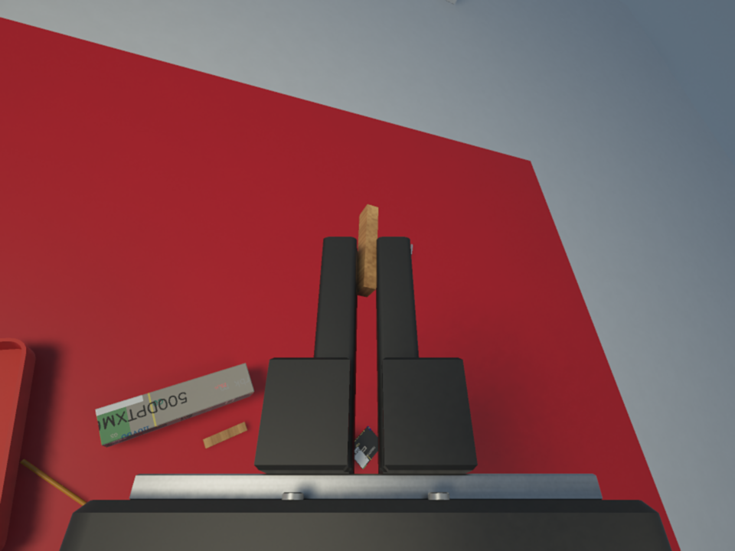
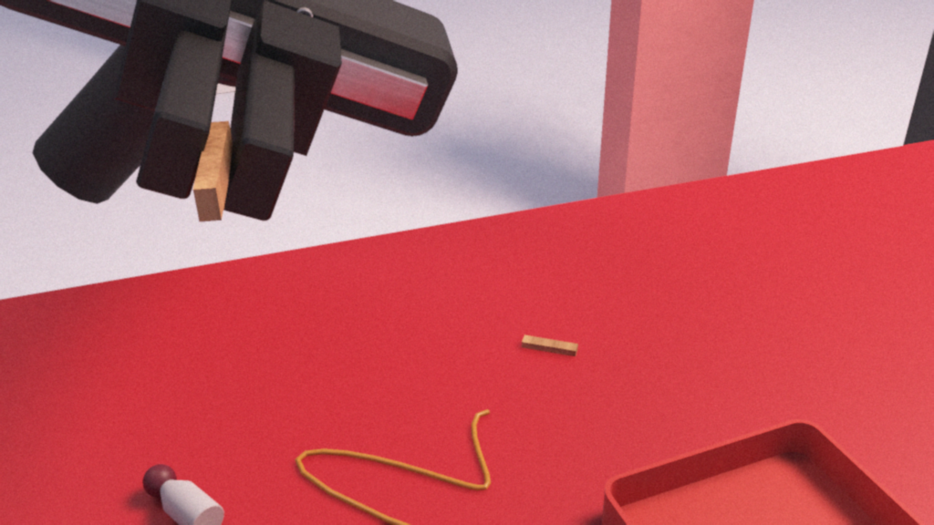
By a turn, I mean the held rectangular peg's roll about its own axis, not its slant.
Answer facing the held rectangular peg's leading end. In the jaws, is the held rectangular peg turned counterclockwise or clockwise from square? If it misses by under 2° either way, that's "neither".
counterclockwise
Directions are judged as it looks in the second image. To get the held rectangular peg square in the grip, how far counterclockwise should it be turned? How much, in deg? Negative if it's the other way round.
-24.0
